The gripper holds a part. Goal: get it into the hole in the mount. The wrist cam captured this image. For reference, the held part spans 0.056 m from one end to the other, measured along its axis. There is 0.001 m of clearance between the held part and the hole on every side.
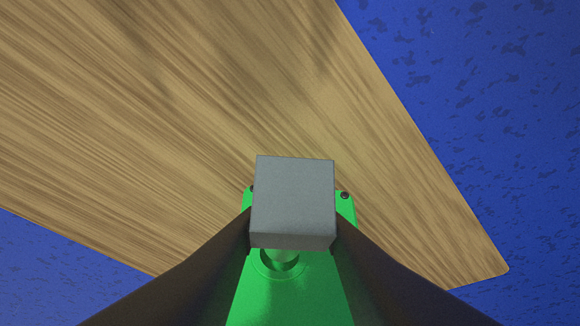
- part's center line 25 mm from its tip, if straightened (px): (288, 207)
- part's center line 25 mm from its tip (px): (286, 226)
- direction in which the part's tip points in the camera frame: [-0.08, 0.47, 0.88]
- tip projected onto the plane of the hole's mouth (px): (279, 258)

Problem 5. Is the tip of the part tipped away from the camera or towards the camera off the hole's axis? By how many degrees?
away, 17.5°

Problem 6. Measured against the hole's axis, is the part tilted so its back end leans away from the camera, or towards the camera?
towards
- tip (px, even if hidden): (282, 244)
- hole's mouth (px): (279, 253)

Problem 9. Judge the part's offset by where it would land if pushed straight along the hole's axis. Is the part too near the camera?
Yes

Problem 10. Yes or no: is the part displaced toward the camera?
Yes
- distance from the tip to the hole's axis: 2 mm
